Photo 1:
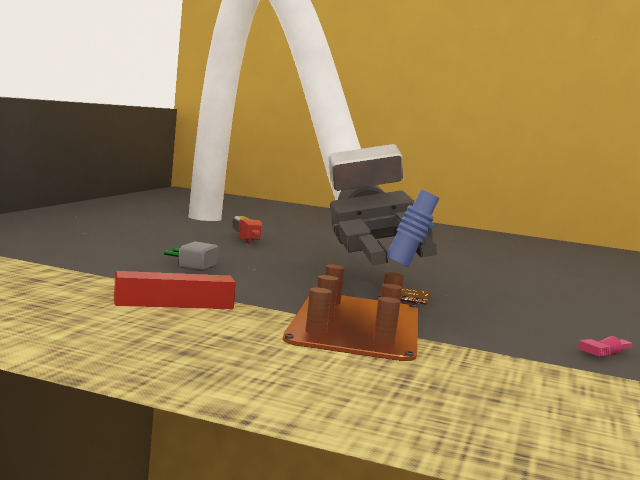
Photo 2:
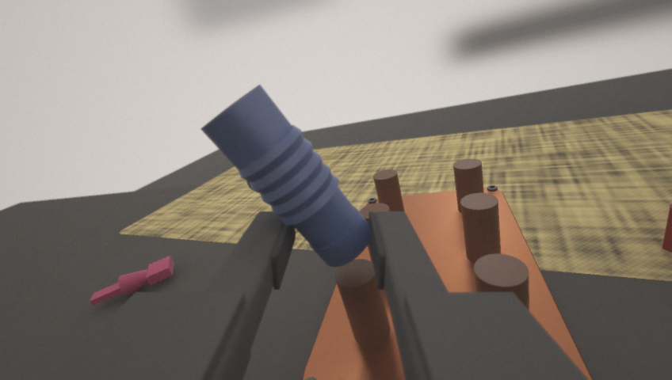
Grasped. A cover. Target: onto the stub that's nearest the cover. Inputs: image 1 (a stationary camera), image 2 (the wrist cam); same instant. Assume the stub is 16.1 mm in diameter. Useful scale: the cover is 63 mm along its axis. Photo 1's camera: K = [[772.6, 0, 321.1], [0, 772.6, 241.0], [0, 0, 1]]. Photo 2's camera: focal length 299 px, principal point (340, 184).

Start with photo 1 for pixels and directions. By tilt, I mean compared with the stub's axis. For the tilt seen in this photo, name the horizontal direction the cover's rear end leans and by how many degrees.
Right, 19°
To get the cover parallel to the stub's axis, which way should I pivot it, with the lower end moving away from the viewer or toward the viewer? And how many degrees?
Away, 9°
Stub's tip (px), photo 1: (394, 274)
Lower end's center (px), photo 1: (396, 261)
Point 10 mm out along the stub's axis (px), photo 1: (395, 263)
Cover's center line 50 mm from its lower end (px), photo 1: (423, 208)
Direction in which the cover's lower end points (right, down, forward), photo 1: [-0.44, 0.90, 0.04]
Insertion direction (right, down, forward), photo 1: [-0.11, 0.98, 0.17]
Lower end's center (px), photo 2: (347, 243)
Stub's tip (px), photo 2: (355, 272)
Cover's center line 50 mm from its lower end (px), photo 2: (260, 140)
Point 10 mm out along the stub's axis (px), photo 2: (349, 251)
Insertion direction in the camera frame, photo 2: [0.24, 0.89, 0.37]
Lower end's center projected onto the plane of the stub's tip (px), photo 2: (354, 268)
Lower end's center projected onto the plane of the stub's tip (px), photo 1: (395, 275)
